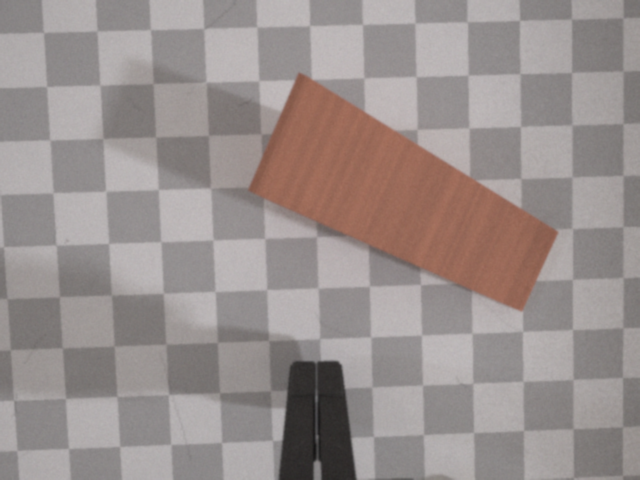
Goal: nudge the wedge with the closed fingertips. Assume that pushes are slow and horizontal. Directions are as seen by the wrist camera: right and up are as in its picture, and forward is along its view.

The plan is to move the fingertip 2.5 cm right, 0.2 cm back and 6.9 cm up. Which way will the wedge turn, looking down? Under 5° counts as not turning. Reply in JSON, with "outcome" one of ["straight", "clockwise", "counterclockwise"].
{"outcome": "counterclockwise"}
